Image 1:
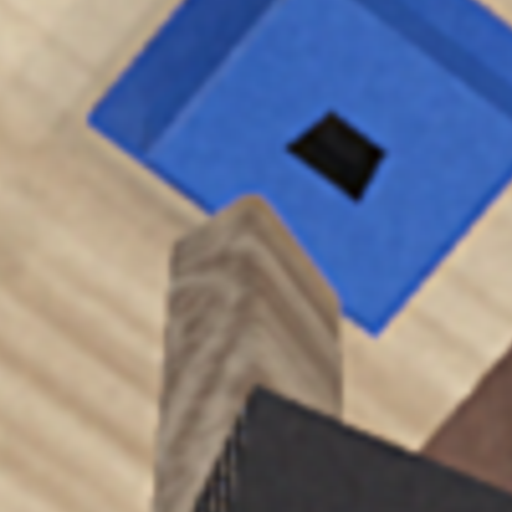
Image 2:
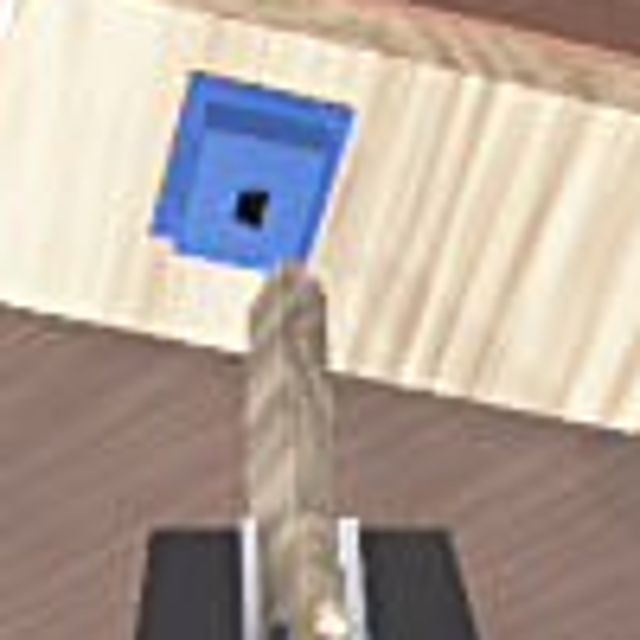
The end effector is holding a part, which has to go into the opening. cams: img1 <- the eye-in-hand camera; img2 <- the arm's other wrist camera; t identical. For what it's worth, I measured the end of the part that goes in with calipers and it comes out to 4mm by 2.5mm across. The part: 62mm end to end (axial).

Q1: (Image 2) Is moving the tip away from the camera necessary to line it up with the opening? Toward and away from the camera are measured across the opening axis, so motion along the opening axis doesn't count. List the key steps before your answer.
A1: Image 2: tip at (283, 269), opening at (250, 207)
Image 1: tip at (256, 235), opening at (340, 153)
Let g be the gap along the axis, d the offset away from image 2's camera, and s the offset to the right in image 2
s ≈ 2.8 mm
In image 2 it looks 5.9 mm out along the axis: 0.5 g + 0.86 d - 0.01 s = 5.9
In image 1 it looks 3.4 mm out along the axis: 0.35 g - 0.4 d + 0.85 s = 3.4
Solving: g = 6.5 mm, d = 3.1 mm
=> No

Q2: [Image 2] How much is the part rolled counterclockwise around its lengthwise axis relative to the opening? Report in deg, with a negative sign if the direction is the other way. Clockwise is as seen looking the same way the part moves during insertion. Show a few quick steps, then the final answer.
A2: Across its tip, its midline runs from (274, 265) to (291, 274)
Matched to the opening, that would run from (273, 267) to (293, 272)
So it's rolled about 16° clockwise
=> -16

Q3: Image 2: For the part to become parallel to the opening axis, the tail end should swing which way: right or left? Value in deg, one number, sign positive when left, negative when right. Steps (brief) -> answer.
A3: Tip at (283, 269)
30 mm back along its center line: (291, 466)
If it were straight, that would be at (292, 464)
The difference has a component of 0.9 px left
At about 12.19 px/mm, that's 0.9 / 12.19 = 0.1 mm
Its tail end leans asin(0.1 / 30) = 0° that way
=> 0

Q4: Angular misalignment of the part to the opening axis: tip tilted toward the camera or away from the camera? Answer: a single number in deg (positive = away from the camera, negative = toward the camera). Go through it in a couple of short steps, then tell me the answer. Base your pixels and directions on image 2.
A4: Tip at (283, 269)
30 mm back along its center line: (291, 466)
If it were straight, that would be at (292, 464)
The difference has a component of 2.4 px away from the camera
At about 9.66 px/mm, that's 2.4 / 9.66 = 0.2 mm
Its tail end leans asin(0.2 / 30) = 0° that way
=> 0
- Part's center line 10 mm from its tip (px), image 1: (254, 320)
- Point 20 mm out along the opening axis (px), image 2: (253, 323)
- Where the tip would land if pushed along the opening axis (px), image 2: (281, 234)
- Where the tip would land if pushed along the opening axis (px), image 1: (256, 183)

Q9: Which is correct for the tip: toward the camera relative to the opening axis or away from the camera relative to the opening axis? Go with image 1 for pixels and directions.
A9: Away

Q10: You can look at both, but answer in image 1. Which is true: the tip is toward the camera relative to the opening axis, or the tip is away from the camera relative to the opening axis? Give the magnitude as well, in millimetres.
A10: 1.4 mm away

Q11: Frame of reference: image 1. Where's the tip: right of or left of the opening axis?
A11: Left

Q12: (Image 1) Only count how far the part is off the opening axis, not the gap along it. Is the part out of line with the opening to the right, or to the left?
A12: left
